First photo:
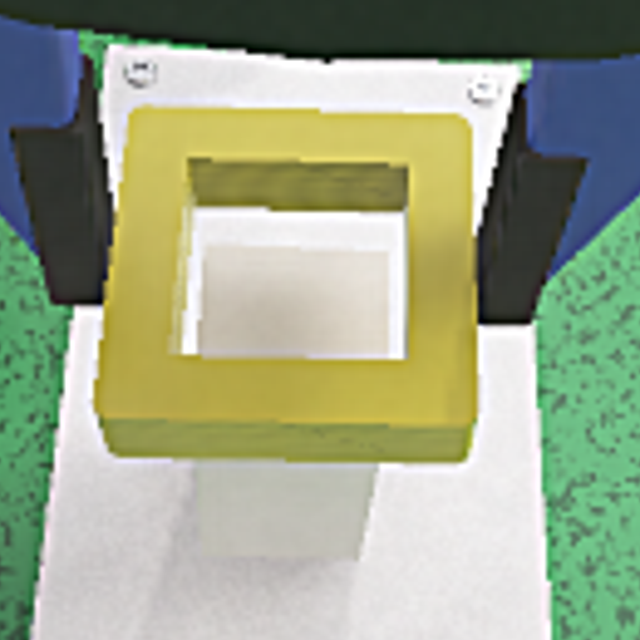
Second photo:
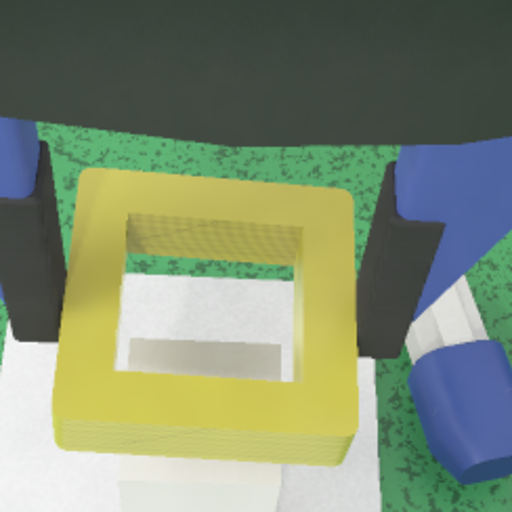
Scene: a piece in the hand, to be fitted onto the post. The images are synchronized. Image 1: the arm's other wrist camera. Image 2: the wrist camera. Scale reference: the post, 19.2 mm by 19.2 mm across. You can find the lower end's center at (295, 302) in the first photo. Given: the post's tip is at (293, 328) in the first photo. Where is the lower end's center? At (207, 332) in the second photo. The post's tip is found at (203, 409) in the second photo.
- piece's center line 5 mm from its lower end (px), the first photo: (294, 275)
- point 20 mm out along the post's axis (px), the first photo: (300, 223)
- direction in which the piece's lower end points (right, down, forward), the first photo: [-0.04, 0.52, 0.85]
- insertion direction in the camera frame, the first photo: [-0.09, 0.52, 0.85]
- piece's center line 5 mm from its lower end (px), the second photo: (210, 310)
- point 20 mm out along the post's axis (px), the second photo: (207, 329)
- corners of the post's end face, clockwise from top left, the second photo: (129, 337), (281, 344), (280, 485), (118, 480)
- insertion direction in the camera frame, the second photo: [-0.09, 0.52, 0.85]
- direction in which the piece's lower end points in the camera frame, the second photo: [-0.13, 0.51, 0.85]
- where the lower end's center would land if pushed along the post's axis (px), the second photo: (204, 381)
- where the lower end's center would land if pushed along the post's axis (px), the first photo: (291, 363)

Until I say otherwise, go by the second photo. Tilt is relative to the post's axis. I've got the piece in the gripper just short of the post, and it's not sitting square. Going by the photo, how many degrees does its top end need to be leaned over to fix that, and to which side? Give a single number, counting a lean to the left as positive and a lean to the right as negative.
3°

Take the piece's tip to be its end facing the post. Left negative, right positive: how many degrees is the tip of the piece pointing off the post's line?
-3°

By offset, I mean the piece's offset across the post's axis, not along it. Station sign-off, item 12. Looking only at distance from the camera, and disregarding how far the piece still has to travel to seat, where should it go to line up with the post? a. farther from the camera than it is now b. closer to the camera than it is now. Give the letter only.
b
